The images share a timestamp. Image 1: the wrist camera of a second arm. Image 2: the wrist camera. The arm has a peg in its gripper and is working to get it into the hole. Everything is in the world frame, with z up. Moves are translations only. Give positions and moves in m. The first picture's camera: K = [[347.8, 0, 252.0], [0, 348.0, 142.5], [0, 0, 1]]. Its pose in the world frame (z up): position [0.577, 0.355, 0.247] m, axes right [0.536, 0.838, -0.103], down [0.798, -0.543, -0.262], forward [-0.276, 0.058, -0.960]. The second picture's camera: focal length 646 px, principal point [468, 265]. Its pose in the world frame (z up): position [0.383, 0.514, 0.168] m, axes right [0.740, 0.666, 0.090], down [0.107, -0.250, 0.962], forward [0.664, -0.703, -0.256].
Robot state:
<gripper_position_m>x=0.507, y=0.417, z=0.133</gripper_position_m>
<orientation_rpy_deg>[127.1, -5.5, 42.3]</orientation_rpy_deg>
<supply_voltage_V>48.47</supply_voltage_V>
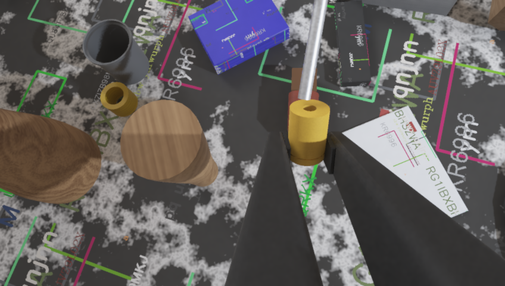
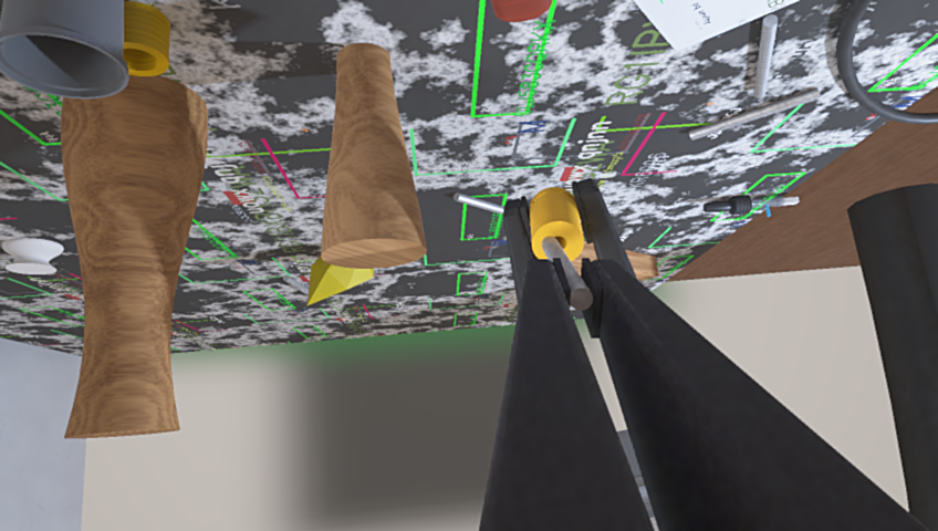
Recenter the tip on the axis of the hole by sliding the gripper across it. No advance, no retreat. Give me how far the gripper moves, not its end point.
x=0.003, y=0.001, z=0.001
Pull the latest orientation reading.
[127.1, -5.5, 42.3]
